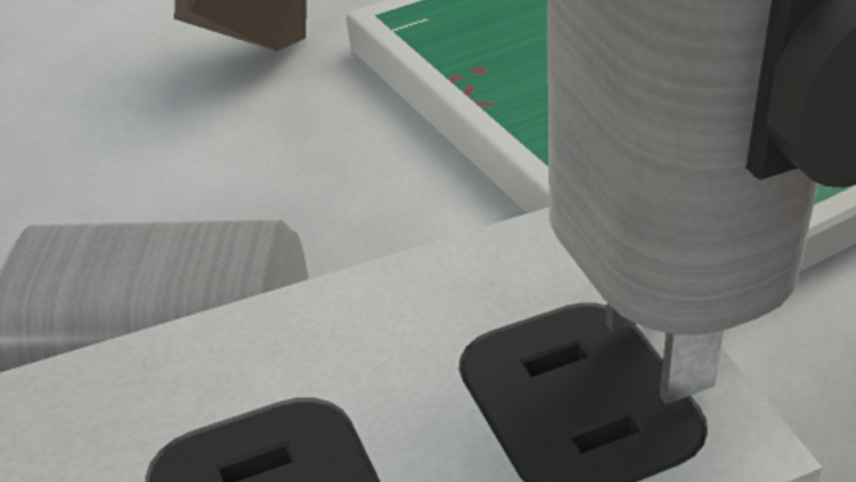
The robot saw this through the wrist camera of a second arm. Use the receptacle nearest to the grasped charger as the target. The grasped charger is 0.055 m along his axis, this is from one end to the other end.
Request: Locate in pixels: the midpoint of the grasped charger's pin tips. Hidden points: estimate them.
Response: [658, 356]

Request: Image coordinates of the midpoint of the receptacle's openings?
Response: [580, 394]

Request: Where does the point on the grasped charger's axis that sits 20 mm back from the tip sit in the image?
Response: [672, 218]

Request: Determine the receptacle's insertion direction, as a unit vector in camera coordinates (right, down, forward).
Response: [-0.01, 0.67, 0.74]

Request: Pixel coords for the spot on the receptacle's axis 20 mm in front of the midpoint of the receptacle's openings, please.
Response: [583, 257]

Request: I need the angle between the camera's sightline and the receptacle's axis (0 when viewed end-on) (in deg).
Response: 43

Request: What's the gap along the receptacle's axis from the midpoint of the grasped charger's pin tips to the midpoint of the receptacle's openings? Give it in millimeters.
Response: 1.4 mm

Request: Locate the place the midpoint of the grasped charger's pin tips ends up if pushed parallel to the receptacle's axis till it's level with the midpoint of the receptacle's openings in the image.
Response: [657, 365]

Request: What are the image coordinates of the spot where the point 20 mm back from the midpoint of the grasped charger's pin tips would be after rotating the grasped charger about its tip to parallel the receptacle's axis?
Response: [672, 218]

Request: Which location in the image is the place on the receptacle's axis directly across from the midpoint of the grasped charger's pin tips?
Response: [580, 385]

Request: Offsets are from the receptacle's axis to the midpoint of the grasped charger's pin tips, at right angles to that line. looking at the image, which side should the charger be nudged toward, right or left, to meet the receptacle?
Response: left

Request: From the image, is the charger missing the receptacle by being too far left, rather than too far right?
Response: No

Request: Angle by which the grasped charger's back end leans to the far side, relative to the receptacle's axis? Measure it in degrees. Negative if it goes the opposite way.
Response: 0

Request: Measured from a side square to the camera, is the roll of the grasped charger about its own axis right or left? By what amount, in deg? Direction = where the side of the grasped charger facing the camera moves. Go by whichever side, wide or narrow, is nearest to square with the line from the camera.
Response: 34° right

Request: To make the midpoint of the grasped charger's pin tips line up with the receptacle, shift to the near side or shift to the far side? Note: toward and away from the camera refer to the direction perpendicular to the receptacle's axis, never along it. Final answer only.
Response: near side

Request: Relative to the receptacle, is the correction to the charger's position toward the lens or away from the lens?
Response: Toward the lens
